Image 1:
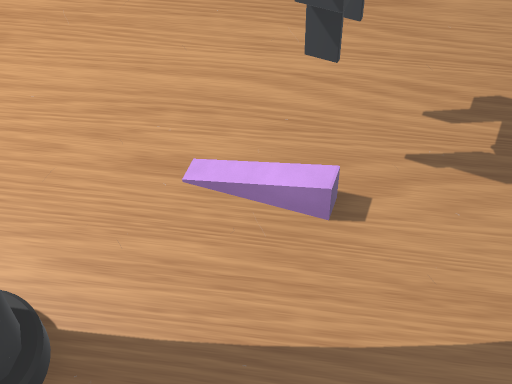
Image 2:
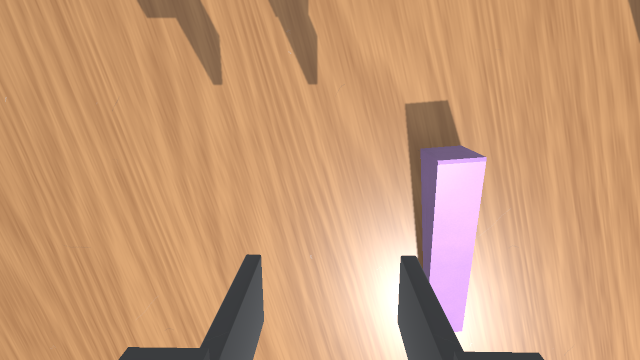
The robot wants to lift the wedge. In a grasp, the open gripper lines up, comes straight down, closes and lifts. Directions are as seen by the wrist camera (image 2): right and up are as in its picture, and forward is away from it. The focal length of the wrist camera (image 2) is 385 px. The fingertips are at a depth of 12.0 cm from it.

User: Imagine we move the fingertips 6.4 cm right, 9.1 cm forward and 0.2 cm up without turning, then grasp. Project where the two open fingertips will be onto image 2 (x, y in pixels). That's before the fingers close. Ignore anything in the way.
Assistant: (404, 237) and (481, 237)

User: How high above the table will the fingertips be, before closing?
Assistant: 1.3 cm

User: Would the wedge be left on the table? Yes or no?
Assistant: No

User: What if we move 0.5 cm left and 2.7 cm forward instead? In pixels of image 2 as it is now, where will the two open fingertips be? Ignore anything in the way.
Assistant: (260, 267) and (370, 268)

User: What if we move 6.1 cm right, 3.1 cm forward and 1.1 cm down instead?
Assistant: (429, 293) and (537, 294)
